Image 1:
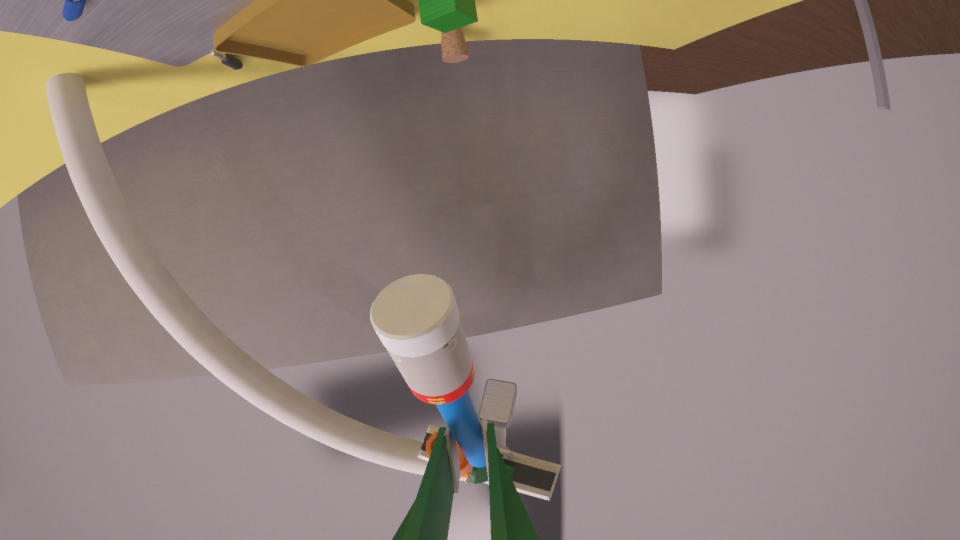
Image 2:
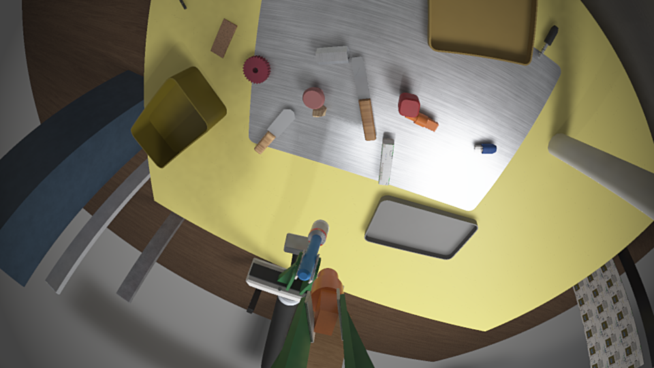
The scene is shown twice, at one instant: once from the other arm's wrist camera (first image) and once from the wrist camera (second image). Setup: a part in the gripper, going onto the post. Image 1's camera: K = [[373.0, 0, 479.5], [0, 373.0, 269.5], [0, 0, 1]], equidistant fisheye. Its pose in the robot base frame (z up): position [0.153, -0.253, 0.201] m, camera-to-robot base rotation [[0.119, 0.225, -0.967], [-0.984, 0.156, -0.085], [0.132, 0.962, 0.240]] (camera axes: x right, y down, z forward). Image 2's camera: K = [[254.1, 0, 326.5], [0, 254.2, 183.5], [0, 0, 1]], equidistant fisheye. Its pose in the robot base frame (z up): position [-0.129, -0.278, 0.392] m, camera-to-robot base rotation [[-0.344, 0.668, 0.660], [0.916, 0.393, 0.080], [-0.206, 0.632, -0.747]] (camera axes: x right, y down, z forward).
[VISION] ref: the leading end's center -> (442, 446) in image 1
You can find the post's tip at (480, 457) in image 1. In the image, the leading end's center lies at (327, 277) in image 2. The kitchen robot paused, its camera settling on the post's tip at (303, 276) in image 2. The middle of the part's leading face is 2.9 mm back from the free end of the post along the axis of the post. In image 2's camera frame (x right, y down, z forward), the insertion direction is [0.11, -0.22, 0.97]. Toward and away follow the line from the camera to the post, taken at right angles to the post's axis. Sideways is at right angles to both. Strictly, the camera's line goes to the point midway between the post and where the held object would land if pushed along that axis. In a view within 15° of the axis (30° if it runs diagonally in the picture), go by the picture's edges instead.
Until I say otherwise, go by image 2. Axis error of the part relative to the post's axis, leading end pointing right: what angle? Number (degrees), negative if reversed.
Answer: -3
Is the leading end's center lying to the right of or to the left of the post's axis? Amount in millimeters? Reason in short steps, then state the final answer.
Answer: Leading end at (327, 277), post at (303, 276)
Gap along the axis ≈ 2.9 mm
Pushed straight on, it lands at (328, 275)
Its miss has a component of 23.7 px right
Scale that way ≈ 1.4 px/mm
Offset = 23.7 / 1.4 = 16.9 mm
Answer: 16.9 mm right
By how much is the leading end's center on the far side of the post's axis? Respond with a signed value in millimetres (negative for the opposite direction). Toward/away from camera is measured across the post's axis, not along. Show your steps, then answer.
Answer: Leading end at (327, 277), post at (303, 276)
Gap along the axis ≈ 2.9 mm
Pushed straight on, it lands at (328, 275)
Its miss has a component of 7.5 px to the near side
Scale that way ≈ 1.13 px/mm
Offset = 7.5 / 1.13 = 6.6 mm
Answer: -6.6
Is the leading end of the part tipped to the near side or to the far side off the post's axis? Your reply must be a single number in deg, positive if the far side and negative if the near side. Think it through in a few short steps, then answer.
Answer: If it were straight, the part would be seen about 34° from end-on
It's seen about 25° from end-on
Its rear end leans 34 - 25 = 9° to the near side, so its leading end points to the far side
Answer: 9
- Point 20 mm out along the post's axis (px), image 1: (487, 471)
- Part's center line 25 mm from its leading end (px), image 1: (452, 456)
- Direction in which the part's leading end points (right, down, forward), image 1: [-0.10, -0.61, -0.78]
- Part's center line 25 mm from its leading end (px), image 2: (327, 294)
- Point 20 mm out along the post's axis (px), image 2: (297, 292)
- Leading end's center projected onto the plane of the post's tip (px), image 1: (440, 444)
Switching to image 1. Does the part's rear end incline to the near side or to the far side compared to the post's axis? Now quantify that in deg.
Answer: 10° to the far side
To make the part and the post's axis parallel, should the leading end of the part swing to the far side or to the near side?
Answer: Far side
